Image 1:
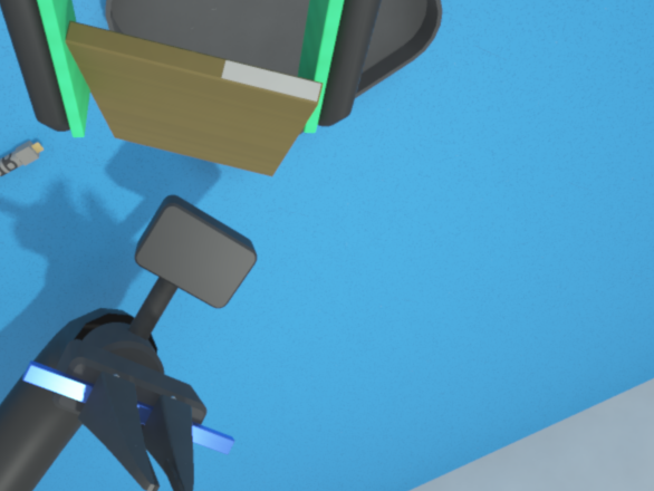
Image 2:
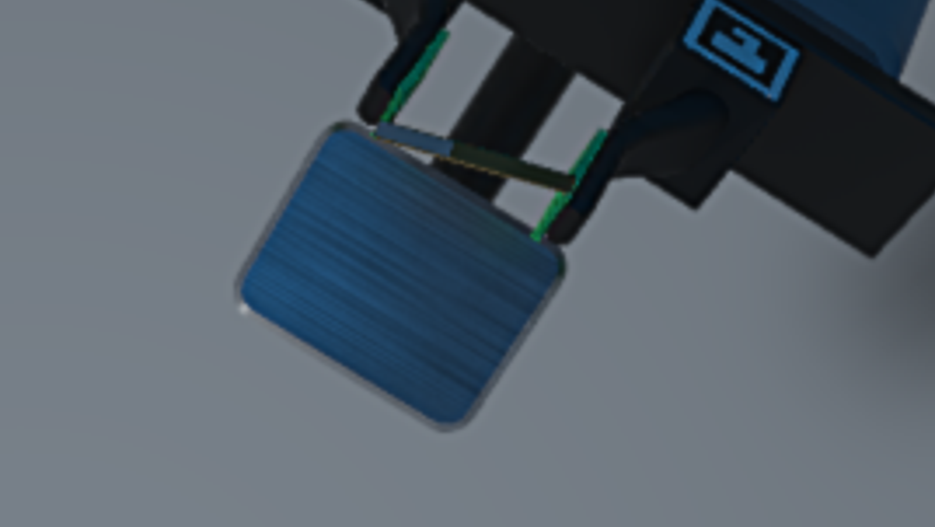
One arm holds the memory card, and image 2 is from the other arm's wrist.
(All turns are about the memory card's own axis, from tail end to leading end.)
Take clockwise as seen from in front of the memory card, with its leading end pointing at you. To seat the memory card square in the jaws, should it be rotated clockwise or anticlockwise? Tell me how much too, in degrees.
15 degrees clockwise

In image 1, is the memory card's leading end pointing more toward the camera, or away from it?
away

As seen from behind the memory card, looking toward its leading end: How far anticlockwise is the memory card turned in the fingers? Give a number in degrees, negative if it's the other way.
-15

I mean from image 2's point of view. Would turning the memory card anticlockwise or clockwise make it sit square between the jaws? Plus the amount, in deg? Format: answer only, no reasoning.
15 degrees clockwise
